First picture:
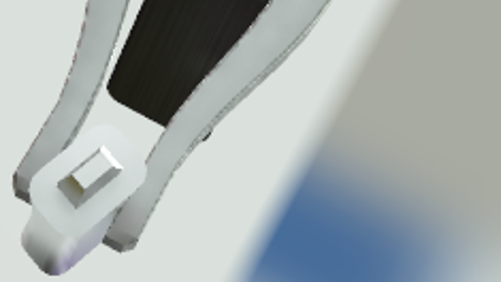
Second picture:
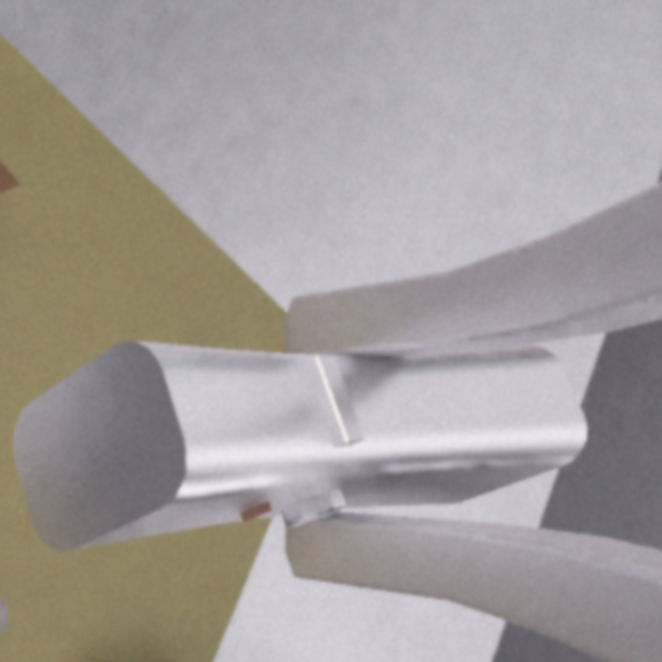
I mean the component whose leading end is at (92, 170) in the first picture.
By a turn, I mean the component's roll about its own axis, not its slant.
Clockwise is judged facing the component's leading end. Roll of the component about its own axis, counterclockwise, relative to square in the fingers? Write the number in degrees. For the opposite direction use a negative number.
-21
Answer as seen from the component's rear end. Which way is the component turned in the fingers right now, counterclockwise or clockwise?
Counterclockwise
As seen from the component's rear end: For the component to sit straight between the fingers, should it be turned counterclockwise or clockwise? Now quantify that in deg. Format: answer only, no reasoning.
Clockwise, 21 degrees
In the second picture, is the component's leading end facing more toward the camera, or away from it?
Away
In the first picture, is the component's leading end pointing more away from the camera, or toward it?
Toward
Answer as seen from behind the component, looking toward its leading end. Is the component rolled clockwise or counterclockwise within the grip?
Counterclockwise
